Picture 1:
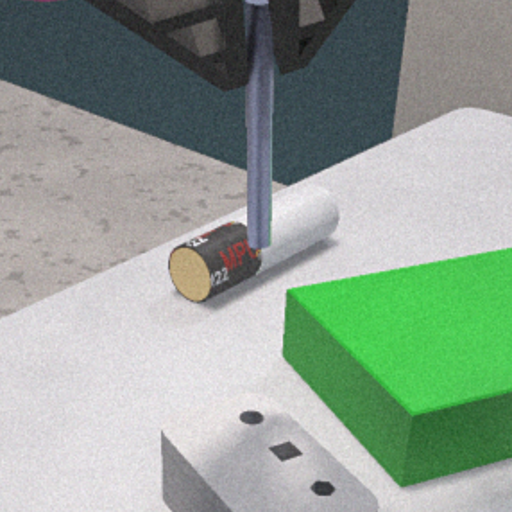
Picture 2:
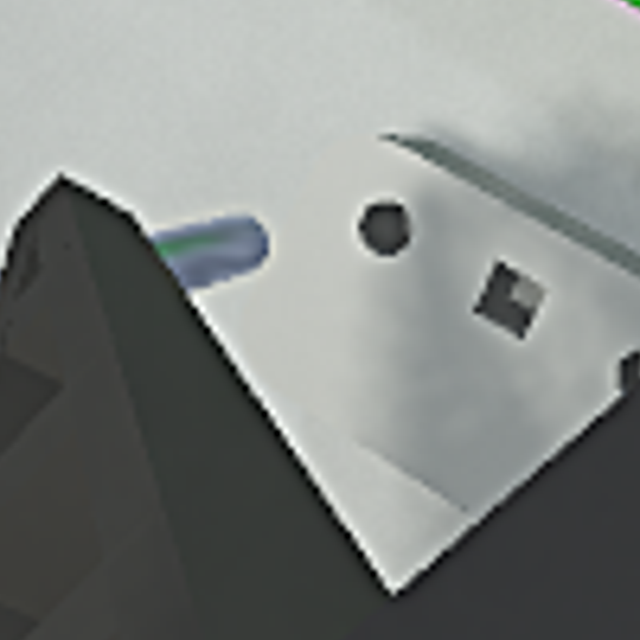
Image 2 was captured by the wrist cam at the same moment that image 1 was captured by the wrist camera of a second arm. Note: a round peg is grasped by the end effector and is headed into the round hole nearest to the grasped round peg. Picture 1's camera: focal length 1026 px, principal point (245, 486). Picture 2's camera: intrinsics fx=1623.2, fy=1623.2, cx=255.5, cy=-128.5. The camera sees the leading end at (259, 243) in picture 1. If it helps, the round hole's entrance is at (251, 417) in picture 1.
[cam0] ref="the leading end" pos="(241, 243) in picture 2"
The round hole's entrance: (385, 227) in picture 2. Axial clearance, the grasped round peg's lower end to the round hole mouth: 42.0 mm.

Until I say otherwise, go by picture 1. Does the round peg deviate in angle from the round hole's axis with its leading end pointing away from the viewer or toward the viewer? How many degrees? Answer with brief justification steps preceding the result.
Leading end at (259, 243)
30 mm back along its center line: (259, 92)
If it were straight, that would be at (266, 90)
The difference has a component of 2.3 px toward the viewer
At about 1.74 px/mm, that's 2.3 / 1.74 = 1.3 mm
Its tail end leans asin(1.3 / 30) = 2° that way, so its leading end points away from the viewer
Answer: Away, 2 degrees
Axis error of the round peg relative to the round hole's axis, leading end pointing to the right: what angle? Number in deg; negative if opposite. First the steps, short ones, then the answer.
Leading end at (259, 243)
30 mm back along its center line: (259, 92)
If it were straight, that would be at (266, 90)
The difference has a component of 7.0 px to the left
At about 5.49 px/mm, that's 7.0 / 5.49 = 1.3 mm
Its tail end leans asin(1.3 / 30) = 2° that way, so its leading end points to the right
Answer: 2
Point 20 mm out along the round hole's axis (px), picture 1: (255, 339)
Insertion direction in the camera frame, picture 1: [-0.03, 0.78, 0.62]
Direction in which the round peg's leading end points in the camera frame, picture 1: [0.01, 0.76, 0.65]
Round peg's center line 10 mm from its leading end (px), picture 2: (191, 257)
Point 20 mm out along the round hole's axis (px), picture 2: (326, 235)
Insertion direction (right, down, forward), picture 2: [0.34, 0.17, 0.92]
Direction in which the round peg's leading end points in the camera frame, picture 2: [0.36, 0.11, 0.93]
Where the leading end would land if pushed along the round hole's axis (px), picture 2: (384, 226)
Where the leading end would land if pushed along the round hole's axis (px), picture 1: (251, 416)
